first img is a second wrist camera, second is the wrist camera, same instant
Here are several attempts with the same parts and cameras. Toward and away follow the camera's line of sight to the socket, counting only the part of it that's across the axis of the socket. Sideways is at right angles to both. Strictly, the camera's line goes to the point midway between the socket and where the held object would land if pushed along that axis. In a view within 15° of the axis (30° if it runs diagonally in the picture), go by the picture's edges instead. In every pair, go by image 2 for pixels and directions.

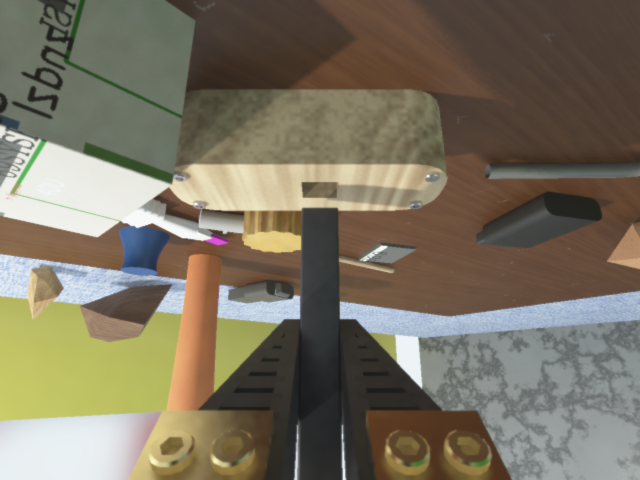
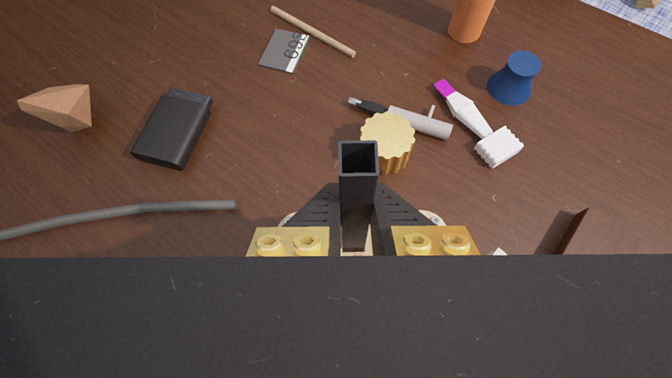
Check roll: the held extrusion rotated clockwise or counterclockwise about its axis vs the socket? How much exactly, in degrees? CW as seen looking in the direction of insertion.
0°
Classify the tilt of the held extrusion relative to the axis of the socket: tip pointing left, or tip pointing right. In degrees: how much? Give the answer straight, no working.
0°
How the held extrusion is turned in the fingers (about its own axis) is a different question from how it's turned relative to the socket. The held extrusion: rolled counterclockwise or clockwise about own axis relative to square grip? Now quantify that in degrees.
0°
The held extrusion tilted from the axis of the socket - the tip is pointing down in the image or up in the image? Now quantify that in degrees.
0°
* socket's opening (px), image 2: (353, 240)
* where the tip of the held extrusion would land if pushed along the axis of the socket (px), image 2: (353, 240)
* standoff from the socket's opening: 7.6 mm

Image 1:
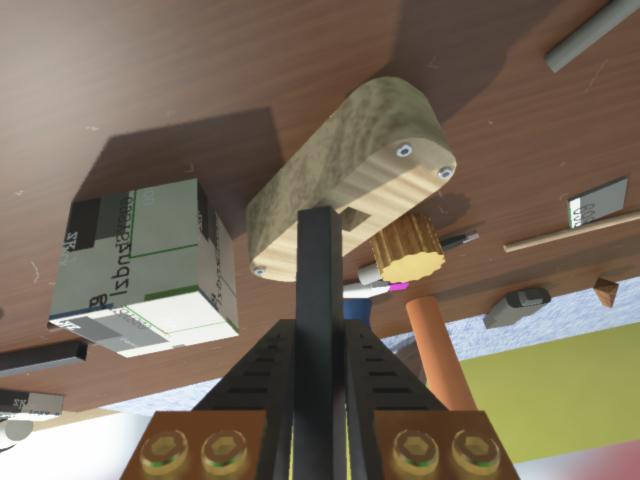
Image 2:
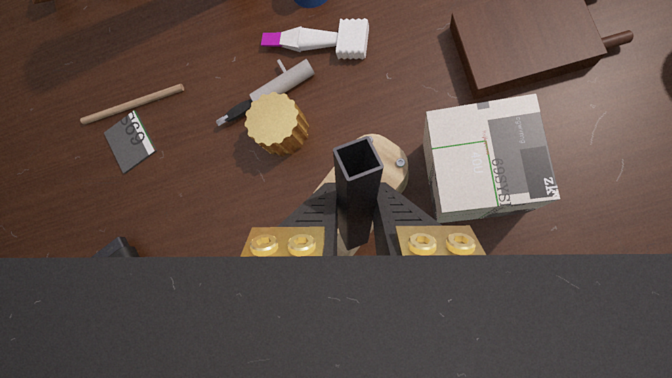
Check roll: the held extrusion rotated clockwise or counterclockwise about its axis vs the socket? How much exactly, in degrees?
clockwise, 27°
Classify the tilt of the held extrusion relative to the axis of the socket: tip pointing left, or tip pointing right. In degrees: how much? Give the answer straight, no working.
left, 10°
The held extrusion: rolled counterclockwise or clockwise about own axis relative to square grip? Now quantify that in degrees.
counterclockwise, 22°
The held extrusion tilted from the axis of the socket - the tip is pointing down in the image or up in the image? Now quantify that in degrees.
down, 12°
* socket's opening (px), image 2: (333, 216)
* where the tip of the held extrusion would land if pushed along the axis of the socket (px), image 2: (354, 236)
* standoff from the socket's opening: 2.7 mm

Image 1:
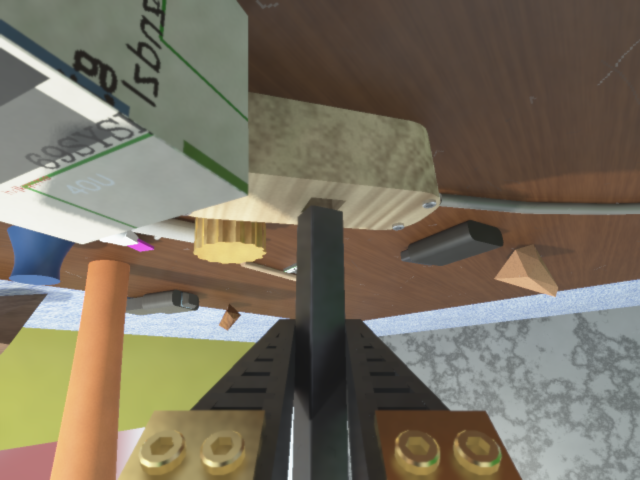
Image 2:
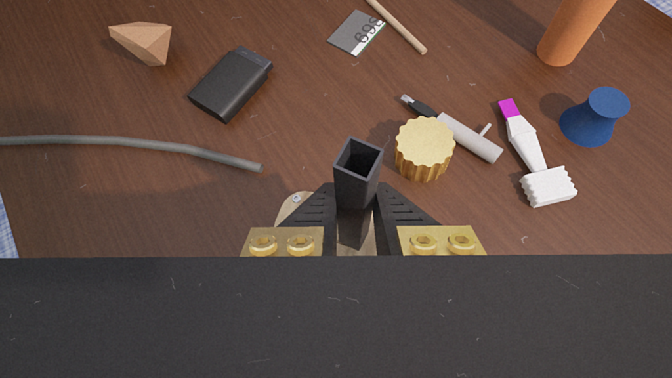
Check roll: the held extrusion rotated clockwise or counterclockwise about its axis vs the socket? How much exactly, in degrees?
clockwise, 8°
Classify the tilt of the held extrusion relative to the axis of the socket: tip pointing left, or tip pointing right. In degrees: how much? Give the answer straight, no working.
left, 4°
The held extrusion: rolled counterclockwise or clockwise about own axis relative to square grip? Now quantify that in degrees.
clockwise, 27°
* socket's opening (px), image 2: (351, 235)
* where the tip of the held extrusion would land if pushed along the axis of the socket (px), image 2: (353, 237)
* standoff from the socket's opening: 2.9 mm

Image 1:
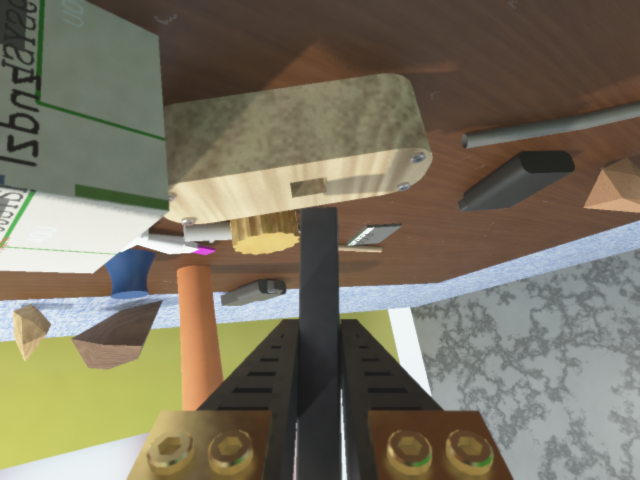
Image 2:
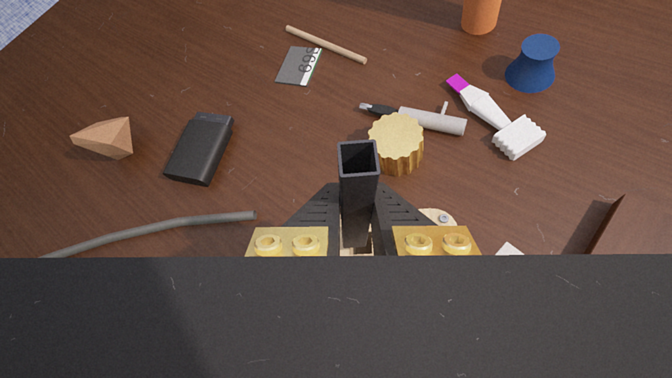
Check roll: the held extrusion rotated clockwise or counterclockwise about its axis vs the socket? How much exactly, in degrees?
counterclockwise, 4°
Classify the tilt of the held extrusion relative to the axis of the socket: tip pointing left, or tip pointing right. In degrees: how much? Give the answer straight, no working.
left, 8°
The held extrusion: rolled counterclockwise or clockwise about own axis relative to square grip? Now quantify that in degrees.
counterclockwise, 4°
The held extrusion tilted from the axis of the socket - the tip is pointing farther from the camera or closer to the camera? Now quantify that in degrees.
farther, 6°
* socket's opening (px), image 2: (360, 242)
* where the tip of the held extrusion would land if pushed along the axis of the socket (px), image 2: (356, 241)
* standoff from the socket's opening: 8.4 mm

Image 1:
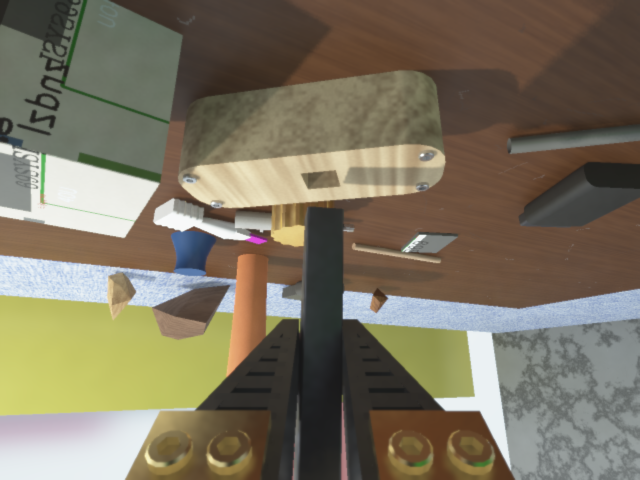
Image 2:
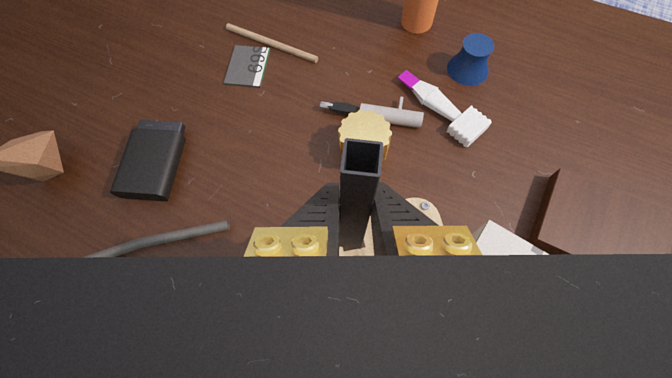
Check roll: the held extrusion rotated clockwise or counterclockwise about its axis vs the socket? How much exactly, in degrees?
clockwise, 18°
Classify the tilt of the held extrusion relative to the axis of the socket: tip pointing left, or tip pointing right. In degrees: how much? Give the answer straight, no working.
left, 2°
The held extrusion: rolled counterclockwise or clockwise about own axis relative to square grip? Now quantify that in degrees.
clockwise, 7°
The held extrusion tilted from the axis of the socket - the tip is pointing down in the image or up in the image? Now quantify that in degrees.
0°
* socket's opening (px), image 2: (352, 238)
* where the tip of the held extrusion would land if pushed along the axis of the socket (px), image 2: (350, 243)
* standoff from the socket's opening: 12.1 mm
